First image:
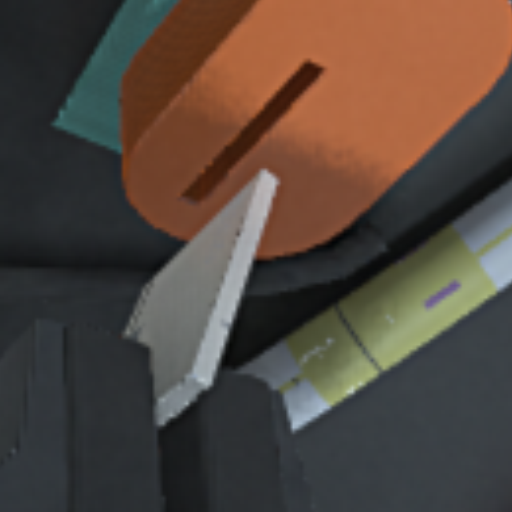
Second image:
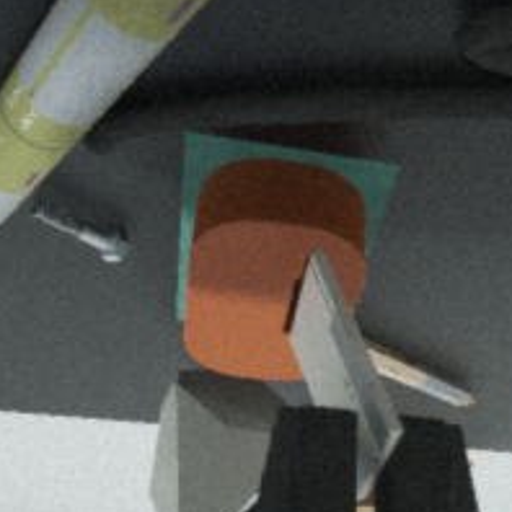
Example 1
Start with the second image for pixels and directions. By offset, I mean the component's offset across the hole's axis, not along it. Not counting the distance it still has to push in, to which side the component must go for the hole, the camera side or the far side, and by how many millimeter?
To the far side, 9.8 mm.

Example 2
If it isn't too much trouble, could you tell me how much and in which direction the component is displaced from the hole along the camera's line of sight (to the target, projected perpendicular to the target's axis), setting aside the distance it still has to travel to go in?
9.8 mm toward the camera

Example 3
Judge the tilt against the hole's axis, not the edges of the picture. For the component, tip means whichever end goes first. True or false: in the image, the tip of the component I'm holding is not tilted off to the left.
False

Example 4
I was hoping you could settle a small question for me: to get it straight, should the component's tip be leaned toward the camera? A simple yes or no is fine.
No

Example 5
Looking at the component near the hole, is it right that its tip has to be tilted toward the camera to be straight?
No

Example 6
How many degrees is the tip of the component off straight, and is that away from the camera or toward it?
2°, toward the camera

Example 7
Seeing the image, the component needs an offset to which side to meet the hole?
The left
